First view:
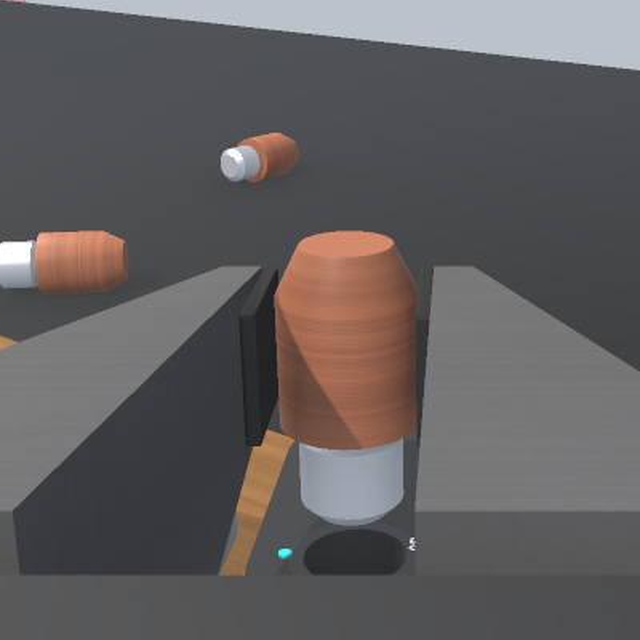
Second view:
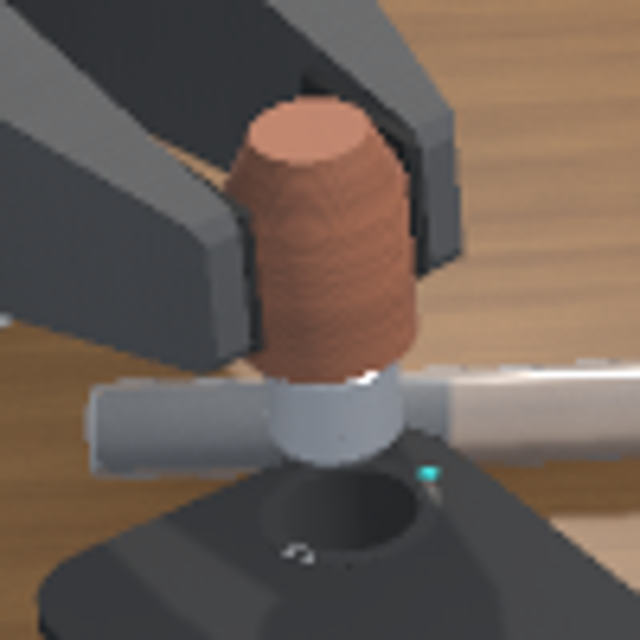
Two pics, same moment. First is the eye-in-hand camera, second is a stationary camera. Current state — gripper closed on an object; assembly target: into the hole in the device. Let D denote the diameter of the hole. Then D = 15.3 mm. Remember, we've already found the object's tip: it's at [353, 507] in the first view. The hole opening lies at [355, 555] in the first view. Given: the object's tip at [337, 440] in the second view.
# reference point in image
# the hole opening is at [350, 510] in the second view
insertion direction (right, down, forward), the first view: [0.00, 0.96, 0.29]
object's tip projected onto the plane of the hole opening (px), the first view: [354, 560]
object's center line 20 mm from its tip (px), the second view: [323, 286]
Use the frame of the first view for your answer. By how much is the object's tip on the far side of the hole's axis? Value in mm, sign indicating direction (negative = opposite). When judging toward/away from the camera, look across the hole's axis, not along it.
-1.2
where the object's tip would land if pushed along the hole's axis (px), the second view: [343, 505]
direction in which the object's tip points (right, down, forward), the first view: [0.00, 0.96, 0.29]
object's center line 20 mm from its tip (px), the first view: [349, 379]
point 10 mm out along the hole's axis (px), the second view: [343, 435]
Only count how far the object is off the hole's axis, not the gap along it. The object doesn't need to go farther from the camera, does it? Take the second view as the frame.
No, it doesn't.
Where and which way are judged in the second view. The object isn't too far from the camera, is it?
Yes, it is.
